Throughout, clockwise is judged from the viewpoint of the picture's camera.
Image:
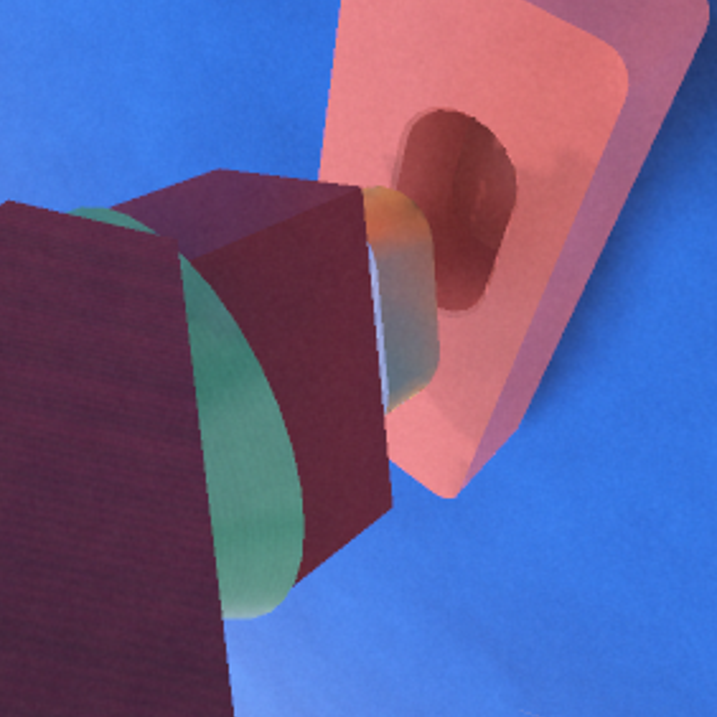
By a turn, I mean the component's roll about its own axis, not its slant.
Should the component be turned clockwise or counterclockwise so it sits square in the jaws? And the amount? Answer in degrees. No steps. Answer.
clockwise, 26 degrees

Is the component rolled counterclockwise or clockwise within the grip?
counterclockwise
